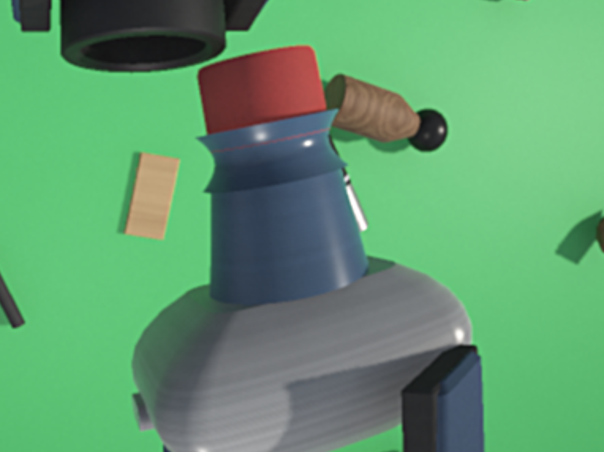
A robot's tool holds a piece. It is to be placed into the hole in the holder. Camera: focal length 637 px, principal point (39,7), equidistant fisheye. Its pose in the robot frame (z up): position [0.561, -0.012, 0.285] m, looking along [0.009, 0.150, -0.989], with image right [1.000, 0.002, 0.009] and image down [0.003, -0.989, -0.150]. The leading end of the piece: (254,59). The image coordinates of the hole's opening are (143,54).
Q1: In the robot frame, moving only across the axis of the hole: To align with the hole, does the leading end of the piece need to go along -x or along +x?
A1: -x

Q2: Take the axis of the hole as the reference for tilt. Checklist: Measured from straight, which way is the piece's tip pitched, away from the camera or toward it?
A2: The tip is pitched 7° toward the camera.

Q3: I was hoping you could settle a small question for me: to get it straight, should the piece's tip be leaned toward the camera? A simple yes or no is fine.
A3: No

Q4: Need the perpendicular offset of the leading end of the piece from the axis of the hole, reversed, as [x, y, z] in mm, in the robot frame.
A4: [-19.2, -0.5, -2.8]

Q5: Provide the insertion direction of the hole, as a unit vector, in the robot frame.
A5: [0.00, 0.98, -0.18]

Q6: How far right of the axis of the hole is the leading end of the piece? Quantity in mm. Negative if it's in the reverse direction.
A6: 19.3

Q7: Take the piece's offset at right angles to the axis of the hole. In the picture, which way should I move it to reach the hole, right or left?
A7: left

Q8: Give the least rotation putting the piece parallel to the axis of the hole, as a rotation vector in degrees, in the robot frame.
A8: [-5, -1, -8]

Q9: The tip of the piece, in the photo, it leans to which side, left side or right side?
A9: left

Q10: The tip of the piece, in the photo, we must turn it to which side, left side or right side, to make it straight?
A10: right

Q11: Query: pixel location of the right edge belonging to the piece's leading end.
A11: (310,47)

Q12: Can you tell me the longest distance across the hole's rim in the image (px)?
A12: 125 px

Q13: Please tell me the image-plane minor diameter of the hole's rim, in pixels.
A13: 32 px

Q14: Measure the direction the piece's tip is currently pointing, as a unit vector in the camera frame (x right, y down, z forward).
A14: [-0.14, -0.96, 0.24]

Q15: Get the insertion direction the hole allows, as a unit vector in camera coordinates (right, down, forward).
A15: [0.00, -0.95, 0.32]

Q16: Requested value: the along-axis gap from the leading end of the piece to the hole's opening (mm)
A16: 1.8 mm

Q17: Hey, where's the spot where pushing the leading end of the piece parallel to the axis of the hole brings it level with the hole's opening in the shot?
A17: (253,49)

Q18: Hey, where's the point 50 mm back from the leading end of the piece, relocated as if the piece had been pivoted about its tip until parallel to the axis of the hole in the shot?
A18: (266,350)
